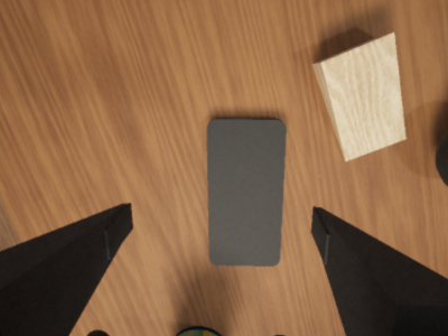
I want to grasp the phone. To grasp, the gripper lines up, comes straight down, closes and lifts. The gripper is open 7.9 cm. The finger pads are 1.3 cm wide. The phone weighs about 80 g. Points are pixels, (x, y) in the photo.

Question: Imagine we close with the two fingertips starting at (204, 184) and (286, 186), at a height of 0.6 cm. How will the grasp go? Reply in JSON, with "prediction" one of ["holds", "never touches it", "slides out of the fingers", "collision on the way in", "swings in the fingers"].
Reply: {"prediction": "holds"}
